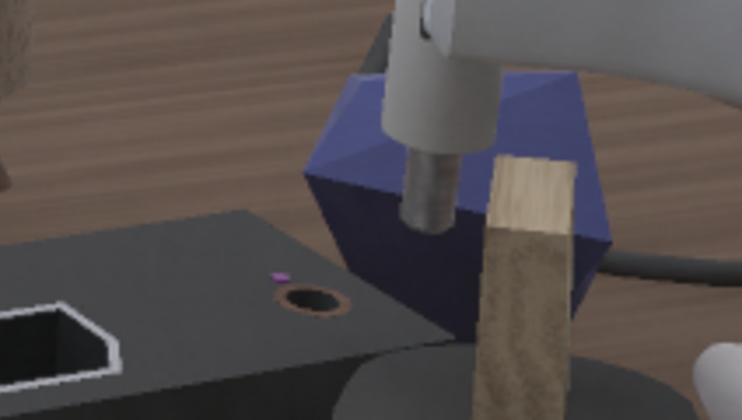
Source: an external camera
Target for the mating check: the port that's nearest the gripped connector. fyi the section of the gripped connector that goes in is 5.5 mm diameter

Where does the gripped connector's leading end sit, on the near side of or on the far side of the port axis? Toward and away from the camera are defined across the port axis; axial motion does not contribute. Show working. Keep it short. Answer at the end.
Tip at (426, 225), port at (312, 300)
Gap along the axis ≈ 13.9 mm
Pushed straight in, it lands at (412, 347)
Its miss has a component of 31.7 px to the near side
Scale that way ≈ 3.65 px/mm
Offset = 31.7 / 3.65 = 8.7 mm
Answer: Near side

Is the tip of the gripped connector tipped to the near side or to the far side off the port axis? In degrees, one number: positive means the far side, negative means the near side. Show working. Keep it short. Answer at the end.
If it were straight, the gripped connector would be seen about 69° from end-on
It's seen about 65° from end-on
Its rear end leans 69 - 65 = 4° to the near side, so its tip points to the far side
Answer: 4

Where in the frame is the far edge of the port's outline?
(314, 290)

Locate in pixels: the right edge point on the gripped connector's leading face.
(444, 228)

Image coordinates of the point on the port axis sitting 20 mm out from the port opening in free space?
(331, 128)

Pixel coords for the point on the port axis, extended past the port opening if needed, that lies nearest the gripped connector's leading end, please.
(325, 180)

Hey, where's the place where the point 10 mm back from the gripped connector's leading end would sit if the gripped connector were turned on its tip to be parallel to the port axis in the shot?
(436, 136)
